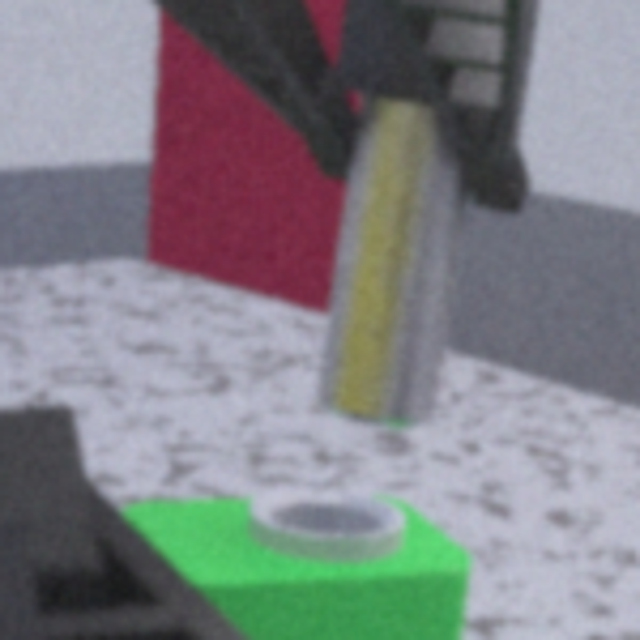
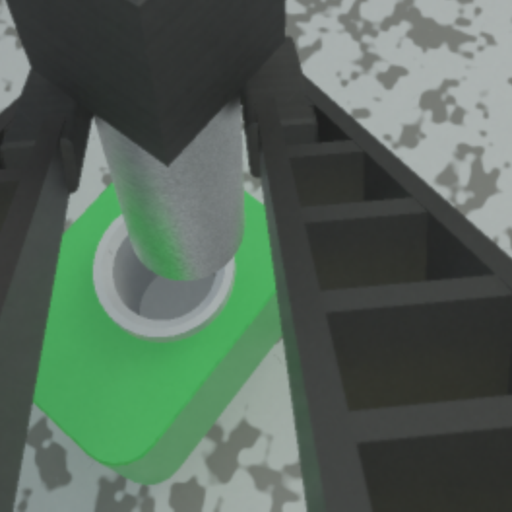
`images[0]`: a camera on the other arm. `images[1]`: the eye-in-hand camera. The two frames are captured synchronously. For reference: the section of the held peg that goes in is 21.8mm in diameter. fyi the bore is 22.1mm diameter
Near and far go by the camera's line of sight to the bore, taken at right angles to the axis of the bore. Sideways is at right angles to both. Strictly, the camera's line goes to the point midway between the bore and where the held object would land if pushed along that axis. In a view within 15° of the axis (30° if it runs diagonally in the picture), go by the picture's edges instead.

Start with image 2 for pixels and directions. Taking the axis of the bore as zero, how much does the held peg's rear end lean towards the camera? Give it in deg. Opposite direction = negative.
-3
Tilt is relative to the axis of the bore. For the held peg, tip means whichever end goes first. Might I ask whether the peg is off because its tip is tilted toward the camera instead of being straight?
Yes
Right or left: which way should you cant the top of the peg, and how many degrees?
Left, 4 degrees
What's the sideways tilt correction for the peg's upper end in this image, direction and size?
Left, 4°
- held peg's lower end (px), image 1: [372, 415]
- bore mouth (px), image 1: [327, 511]
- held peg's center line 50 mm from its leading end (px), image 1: [415, 144]
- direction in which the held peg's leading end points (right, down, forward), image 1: [-0.13, 0.96, 0.23]
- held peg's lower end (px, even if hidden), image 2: [187, 229]
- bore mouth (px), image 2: [163, 264]
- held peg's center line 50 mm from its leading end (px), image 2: [164, 85]
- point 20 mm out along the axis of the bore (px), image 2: [149, 232]
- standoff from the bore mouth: 20.4 mm
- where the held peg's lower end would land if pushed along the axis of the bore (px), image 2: [198, 261]
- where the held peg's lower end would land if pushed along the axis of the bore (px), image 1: [363, 520]
